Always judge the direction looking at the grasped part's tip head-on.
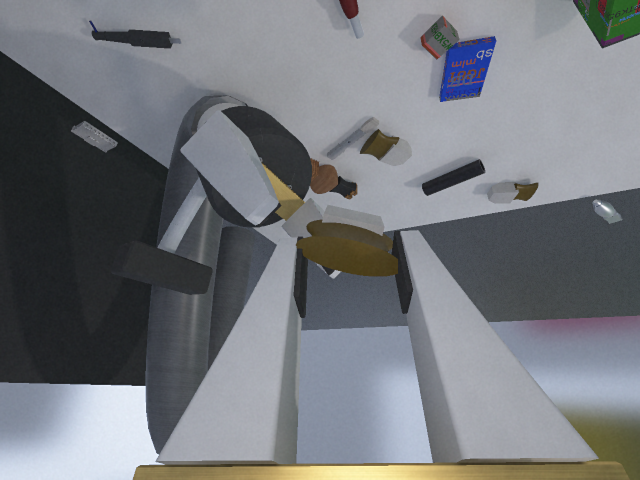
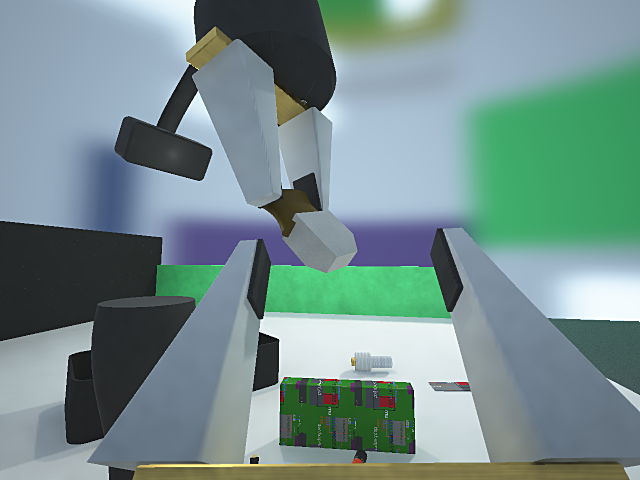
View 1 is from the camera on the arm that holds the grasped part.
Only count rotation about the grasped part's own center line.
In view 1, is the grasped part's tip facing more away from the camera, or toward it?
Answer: Away

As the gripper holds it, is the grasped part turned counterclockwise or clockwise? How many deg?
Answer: Counterclockwise, 16°
